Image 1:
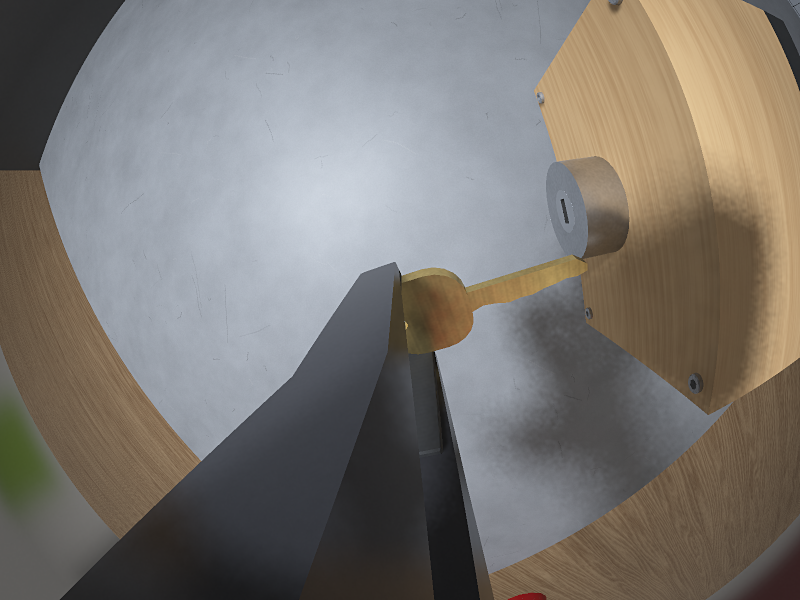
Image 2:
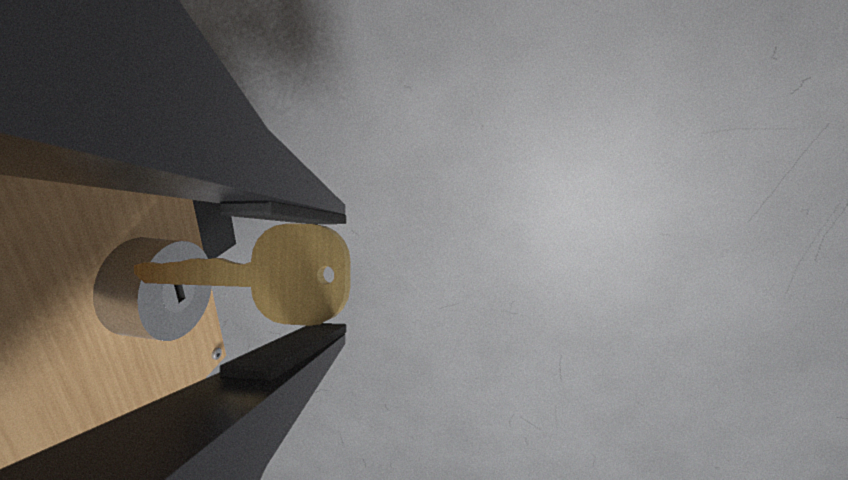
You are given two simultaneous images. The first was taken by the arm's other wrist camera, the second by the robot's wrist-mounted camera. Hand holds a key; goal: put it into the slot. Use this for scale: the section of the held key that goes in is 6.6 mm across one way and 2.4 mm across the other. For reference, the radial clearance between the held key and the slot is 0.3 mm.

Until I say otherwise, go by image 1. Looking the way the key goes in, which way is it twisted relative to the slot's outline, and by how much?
Clockwise, 23°
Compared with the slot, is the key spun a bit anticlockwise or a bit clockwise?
clockwise
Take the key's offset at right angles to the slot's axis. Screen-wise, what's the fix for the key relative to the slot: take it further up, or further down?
Take it further up on the screen.
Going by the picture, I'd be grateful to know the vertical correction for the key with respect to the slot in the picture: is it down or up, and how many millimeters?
Up, 15.0 mm
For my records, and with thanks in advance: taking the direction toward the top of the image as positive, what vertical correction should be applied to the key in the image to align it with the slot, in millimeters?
+15.0 mm
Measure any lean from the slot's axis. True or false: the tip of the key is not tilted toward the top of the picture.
False
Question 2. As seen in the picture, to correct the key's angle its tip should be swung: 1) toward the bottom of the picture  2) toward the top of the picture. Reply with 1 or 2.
1
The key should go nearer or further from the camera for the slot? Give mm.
Further, 11.4 mm.
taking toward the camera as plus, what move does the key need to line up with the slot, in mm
-11.4 mm
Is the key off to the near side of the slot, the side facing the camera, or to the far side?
near
